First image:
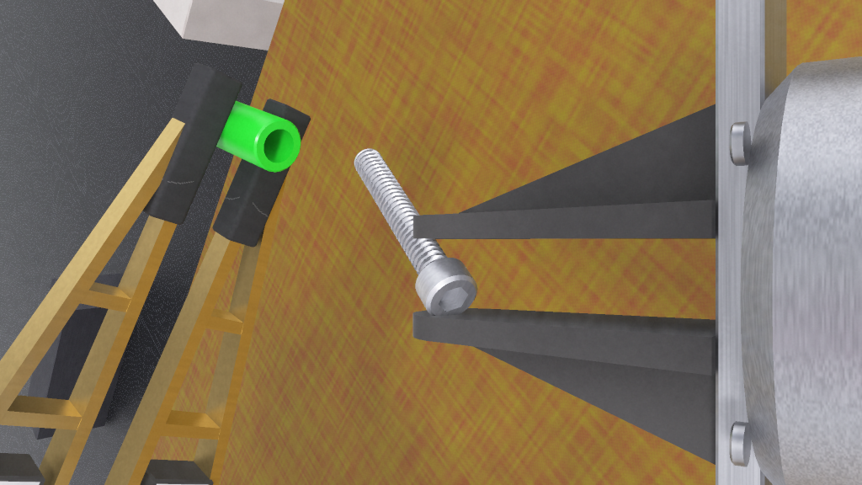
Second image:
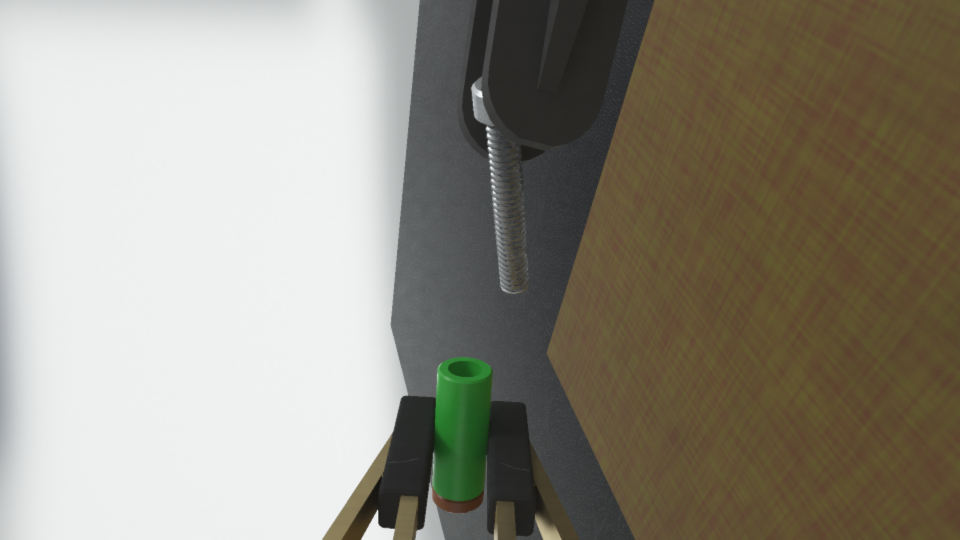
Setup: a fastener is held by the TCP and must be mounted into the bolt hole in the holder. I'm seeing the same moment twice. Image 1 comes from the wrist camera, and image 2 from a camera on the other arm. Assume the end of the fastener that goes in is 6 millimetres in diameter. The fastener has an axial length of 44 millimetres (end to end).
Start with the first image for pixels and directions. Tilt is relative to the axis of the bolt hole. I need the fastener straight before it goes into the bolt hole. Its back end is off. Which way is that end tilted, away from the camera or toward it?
Toward the camera.

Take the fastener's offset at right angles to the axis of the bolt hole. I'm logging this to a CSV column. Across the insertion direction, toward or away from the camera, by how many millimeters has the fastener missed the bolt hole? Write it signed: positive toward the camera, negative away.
-9

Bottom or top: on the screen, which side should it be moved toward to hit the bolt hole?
bottom

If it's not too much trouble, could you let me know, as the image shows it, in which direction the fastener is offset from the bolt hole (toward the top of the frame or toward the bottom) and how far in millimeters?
Toward the top of the frame, 4 mm

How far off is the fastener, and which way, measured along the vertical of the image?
4 mm toward the top

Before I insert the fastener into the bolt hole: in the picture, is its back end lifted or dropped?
Dropped

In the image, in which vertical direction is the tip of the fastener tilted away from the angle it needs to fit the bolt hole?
Up

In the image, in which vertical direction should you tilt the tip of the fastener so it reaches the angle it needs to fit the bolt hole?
Down
